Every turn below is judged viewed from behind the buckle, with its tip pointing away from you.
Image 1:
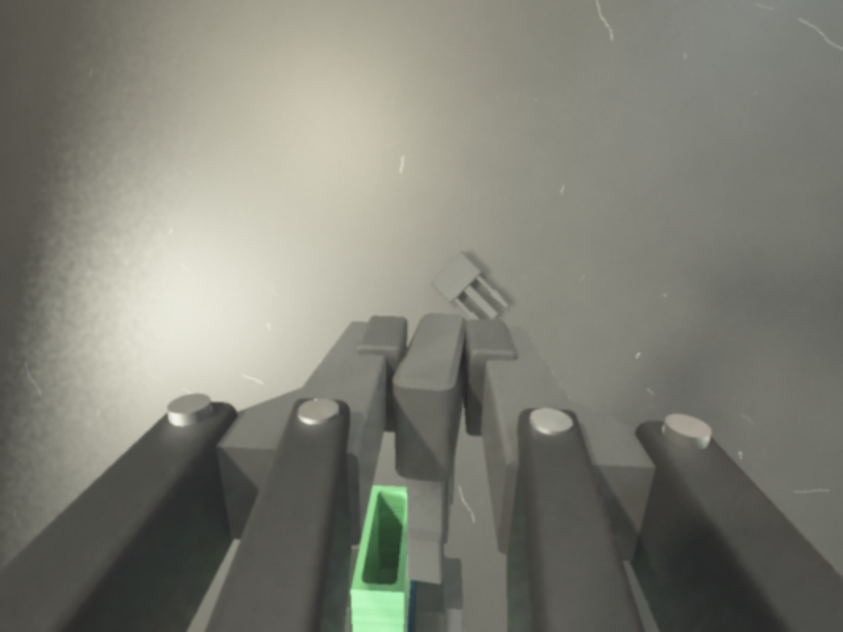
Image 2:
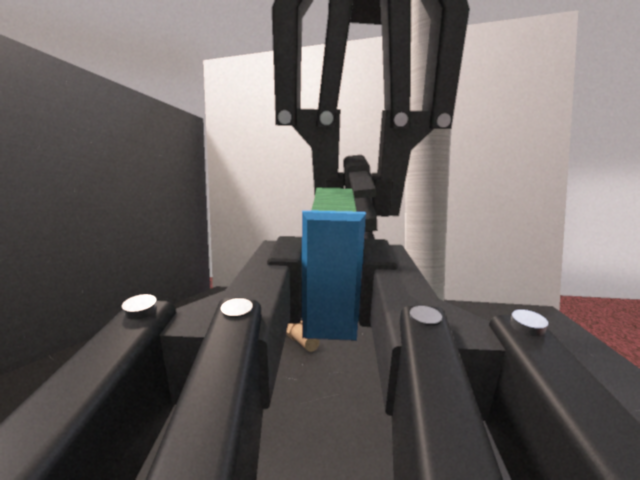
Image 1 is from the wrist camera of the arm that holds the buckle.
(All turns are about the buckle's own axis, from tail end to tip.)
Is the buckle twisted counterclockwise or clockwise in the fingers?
Clockwise
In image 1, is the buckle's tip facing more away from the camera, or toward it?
Away
